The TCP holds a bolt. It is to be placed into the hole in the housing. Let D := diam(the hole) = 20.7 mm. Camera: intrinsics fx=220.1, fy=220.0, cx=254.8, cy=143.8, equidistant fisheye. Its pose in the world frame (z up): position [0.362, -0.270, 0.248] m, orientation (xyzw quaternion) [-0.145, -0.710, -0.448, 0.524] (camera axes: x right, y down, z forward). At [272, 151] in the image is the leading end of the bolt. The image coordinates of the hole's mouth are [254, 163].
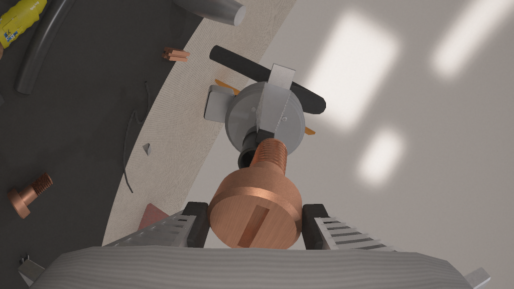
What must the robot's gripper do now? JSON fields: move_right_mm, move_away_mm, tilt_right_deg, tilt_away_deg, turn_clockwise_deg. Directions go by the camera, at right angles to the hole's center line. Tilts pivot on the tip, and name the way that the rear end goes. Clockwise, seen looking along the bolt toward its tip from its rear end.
{"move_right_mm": -11.0, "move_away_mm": 15.0, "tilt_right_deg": 5, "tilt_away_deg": -6, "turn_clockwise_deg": 0}
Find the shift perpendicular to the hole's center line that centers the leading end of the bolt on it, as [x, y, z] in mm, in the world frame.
[10.3, 14.7, -4.8]
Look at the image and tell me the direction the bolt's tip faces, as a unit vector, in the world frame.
[-0.90, 0.43, -0.09]
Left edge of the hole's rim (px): [240, 161]
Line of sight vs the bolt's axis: 27 deg
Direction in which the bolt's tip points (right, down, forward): [0.18, -0.41, 0.89]
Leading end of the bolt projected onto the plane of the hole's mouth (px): [272, 145]
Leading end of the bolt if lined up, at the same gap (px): [253, 170]
